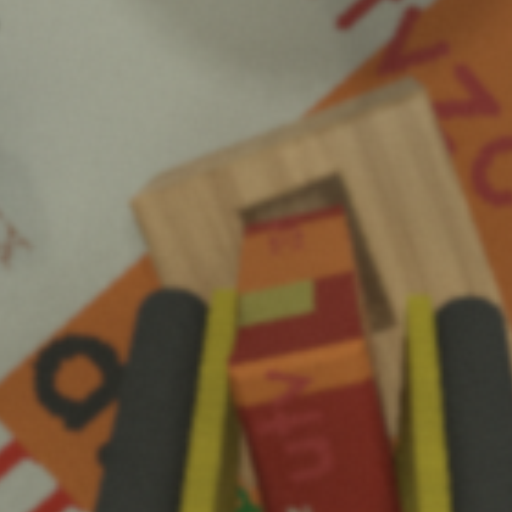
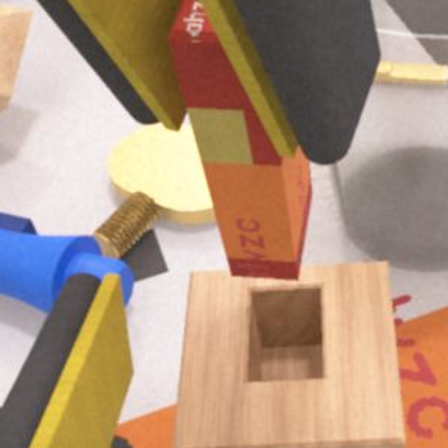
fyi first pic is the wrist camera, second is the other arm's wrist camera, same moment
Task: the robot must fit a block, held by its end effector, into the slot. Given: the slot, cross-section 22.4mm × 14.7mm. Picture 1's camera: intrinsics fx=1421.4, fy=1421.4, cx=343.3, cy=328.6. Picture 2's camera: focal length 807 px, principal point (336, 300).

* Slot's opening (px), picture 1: (318, 270)
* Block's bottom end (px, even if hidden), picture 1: (311, 291)
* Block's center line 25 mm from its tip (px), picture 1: (315, 361)
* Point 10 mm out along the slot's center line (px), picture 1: (317, 284)
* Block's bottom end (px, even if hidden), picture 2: (273, 236)
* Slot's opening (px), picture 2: (285, 331)
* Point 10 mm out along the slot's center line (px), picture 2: (280, 300)
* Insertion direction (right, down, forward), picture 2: [0.04, 0.61, 0.79]
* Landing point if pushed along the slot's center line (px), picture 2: (287, 321)
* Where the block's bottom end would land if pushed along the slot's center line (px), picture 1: (314, 254)

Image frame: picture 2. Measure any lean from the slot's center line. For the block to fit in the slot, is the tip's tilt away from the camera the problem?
Yes

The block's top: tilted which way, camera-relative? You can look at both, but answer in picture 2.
Toward the camera.

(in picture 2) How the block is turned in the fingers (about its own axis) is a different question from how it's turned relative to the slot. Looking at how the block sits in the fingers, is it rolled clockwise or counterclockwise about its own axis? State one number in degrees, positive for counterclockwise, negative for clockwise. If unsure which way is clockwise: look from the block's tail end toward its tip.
14

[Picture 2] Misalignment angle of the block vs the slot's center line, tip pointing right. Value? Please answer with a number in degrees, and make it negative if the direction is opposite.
1

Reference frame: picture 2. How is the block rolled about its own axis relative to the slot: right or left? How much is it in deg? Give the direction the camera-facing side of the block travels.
8° left

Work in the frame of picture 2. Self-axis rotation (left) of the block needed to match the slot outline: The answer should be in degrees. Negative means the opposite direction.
-8

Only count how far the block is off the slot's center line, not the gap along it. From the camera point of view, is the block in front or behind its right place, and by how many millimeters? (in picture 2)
Behind, 2.2 mm

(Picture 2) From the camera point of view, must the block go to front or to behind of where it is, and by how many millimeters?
To front, 2.2 mm

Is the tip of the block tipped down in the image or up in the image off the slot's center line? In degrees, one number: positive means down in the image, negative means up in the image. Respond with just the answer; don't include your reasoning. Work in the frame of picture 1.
-5

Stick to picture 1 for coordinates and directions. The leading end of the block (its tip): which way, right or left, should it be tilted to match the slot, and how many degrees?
Right, 2°

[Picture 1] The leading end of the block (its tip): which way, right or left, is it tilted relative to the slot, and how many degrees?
Left, 2°
